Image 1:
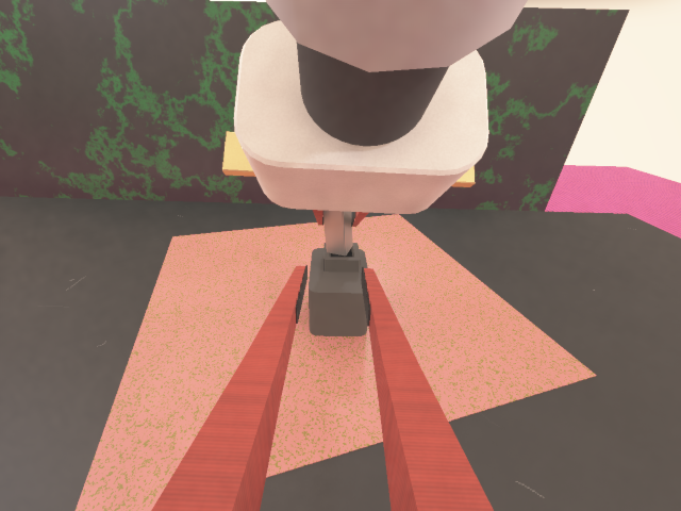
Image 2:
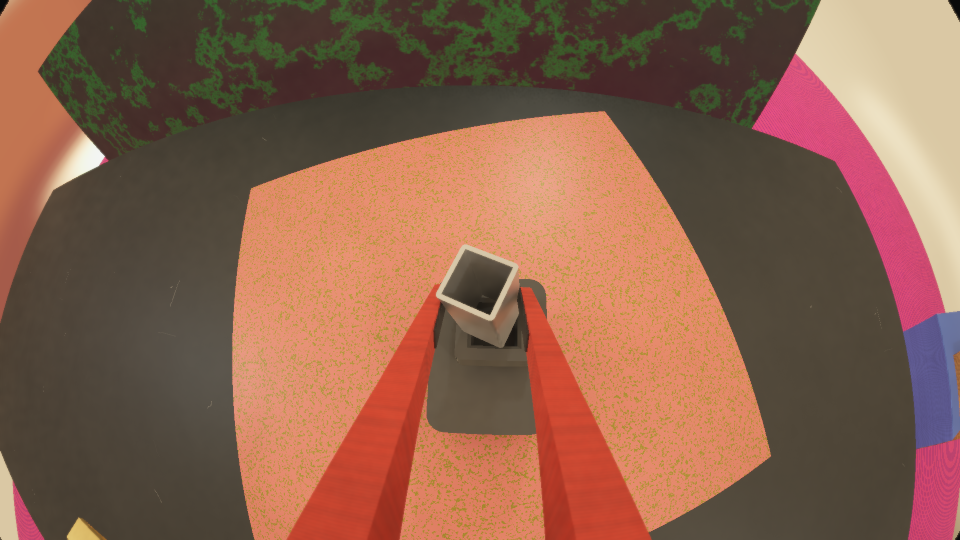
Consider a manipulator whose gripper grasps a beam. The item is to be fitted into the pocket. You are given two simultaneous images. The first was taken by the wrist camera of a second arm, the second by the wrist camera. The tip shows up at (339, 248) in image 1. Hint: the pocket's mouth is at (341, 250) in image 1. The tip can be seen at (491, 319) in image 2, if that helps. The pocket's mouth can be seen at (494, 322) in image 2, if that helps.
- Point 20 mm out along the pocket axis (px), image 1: (342, 231)
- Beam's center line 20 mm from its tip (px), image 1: (338, 230)
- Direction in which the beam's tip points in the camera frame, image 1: [0.08, 0.81, 0.57]
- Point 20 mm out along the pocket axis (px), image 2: (495, 306)
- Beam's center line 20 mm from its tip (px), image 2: (486, 305)
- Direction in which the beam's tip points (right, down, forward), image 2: [0.13, 0.38, 0.92]
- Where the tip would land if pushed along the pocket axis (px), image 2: (491, 320)
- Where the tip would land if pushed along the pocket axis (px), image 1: (339, 250)
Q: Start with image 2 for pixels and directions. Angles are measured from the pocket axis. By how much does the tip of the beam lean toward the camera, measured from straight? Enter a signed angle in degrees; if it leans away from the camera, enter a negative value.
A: -4°
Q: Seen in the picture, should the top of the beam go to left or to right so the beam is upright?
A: right
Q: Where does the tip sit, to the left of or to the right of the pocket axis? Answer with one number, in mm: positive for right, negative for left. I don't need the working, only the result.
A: -1.6
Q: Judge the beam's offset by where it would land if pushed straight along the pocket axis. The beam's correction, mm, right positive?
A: 1.6 mm
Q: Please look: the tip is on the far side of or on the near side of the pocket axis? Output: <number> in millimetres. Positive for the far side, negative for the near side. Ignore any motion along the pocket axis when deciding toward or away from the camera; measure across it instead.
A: 1.0
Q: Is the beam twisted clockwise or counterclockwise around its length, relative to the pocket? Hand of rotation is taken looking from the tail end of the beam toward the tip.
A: Clockwise
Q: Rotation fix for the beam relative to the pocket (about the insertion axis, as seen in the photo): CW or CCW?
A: CCW
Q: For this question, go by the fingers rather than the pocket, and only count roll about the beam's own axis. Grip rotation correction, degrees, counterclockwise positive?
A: +24°
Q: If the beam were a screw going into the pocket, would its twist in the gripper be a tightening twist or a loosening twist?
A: It would be a tightening twist of 24 degrees.
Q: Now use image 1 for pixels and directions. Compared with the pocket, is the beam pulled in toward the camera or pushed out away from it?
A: Pushed out
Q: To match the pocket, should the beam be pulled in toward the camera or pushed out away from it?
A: Pulled in
